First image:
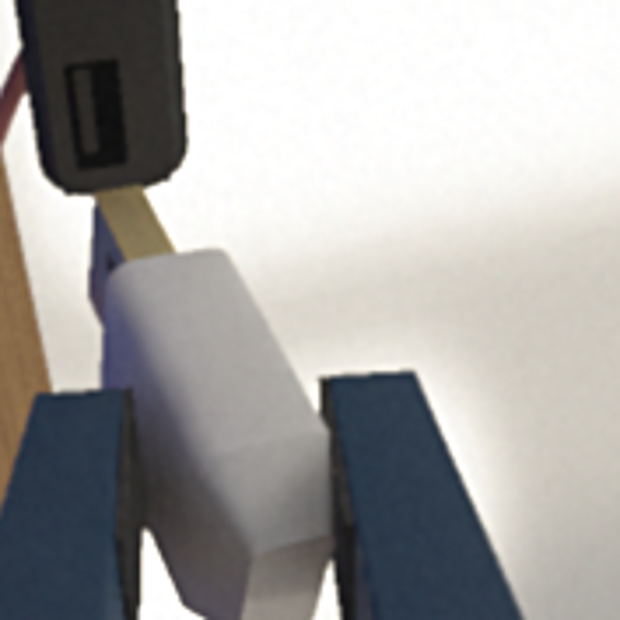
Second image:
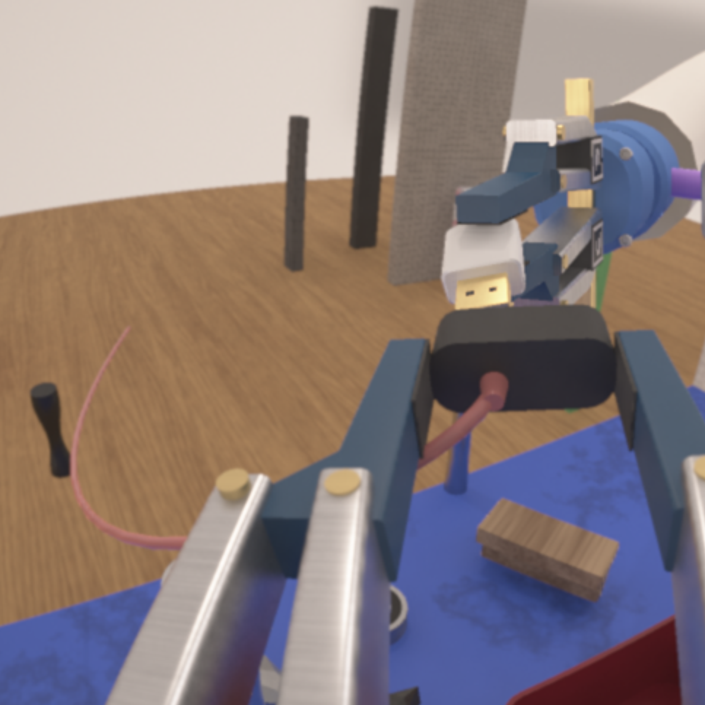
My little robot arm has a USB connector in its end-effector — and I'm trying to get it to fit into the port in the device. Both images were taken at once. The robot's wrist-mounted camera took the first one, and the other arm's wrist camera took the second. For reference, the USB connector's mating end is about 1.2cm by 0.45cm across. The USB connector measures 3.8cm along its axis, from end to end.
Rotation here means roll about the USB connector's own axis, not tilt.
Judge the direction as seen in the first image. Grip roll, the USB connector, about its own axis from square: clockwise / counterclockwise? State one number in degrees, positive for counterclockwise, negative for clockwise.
-8.8

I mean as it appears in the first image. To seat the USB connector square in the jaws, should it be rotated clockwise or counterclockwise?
counterclockwise
